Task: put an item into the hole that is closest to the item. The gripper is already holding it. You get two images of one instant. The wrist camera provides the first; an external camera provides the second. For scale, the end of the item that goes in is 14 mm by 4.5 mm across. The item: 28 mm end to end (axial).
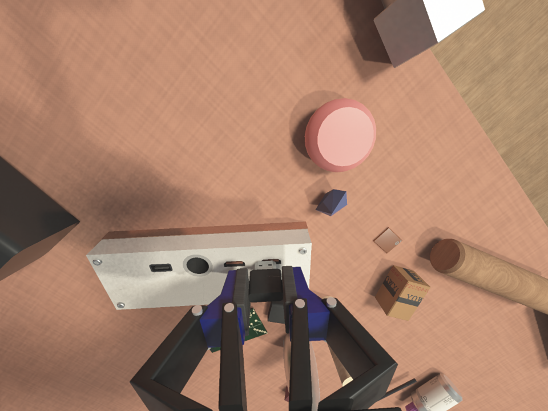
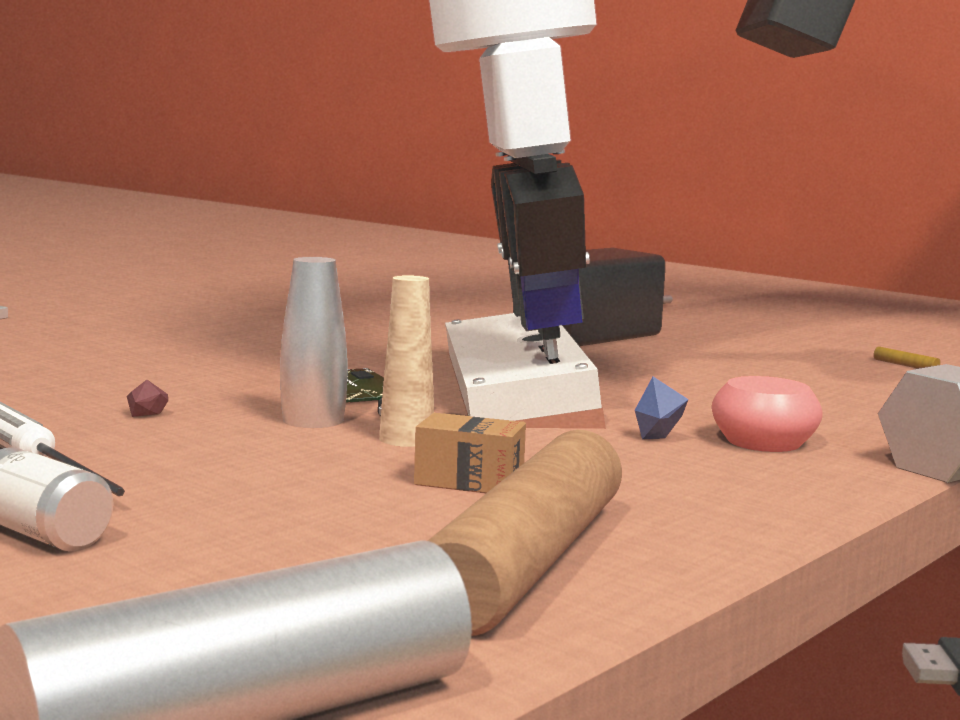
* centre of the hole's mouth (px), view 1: x=270, y=261
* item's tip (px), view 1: x=265, y=263
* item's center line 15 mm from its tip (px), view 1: x=265, y=280
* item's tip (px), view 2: x=551, y=355
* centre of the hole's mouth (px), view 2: x=553, y=359
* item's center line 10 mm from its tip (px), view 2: x=549, y=332
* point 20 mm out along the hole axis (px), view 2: x=547, y=313
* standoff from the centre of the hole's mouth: 0.001 m
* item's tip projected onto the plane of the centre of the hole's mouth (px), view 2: x=552, y=358
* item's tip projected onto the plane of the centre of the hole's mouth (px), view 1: x=265, y=262

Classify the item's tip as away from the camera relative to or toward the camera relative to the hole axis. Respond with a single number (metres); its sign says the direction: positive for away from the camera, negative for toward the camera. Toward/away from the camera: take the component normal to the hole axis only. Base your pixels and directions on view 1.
0.000

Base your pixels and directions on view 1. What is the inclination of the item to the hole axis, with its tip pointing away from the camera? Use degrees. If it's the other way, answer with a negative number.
0
